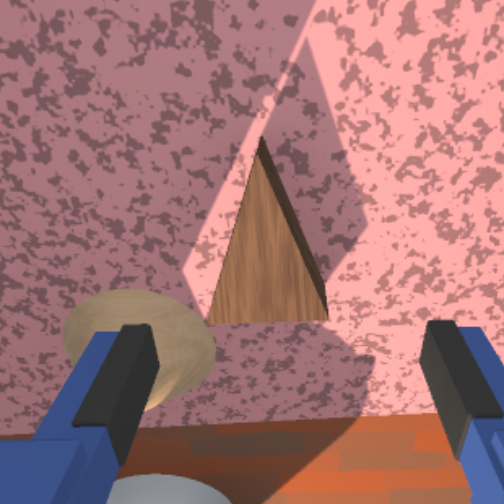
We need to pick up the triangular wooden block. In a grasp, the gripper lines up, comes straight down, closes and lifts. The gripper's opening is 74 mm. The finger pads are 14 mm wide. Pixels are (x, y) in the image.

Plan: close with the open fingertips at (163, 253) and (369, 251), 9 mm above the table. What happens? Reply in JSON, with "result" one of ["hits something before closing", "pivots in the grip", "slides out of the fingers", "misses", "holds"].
{"result": "holds"}
